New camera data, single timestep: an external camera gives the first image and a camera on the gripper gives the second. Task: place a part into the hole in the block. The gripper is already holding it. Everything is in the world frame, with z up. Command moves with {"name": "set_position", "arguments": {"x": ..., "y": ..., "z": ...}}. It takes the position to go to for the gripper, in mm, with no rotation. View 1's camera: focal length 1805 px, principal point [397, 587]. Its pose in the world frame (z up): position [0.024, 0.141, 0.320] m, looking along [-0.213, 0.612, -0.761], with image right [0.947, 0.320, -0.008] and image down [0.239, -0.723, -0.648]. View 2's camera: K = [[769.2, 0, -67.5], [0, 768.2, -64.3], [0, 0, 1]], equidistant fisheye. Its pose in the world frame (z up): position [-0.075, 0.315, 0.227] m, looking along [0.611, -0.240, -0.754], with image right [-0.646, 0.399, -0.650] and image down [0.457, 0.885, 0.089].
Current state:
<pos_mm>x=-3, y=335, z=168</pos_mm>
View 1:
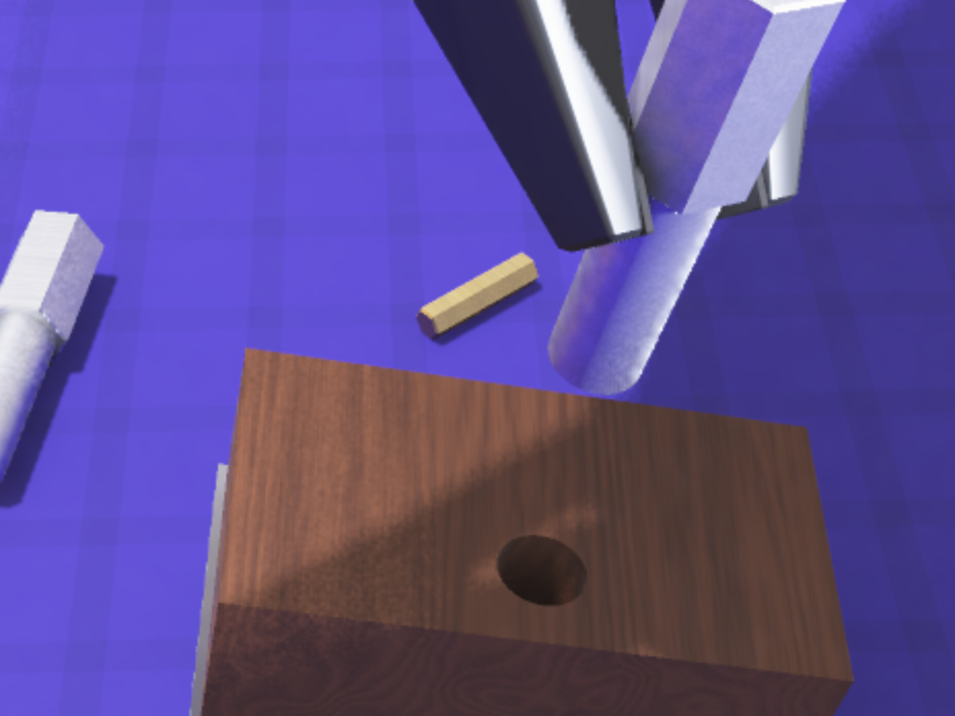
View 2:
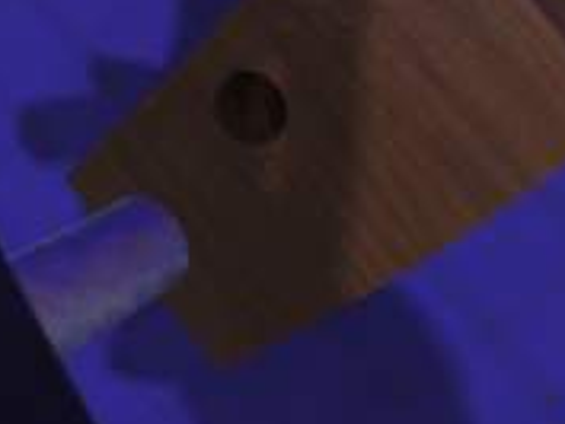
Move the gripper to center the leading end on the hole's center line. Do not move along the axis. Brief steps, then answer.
Now at x=-3, y=335, z=168
Move by x=4, y=-4, z=0
x: -3 + 4 = 1
y: 335 - 4 = 331
z: 168 + 0 = 168
Answer: {"name": "set_position", "arguments": {"x": 1, "y": 331, "z": 168}}
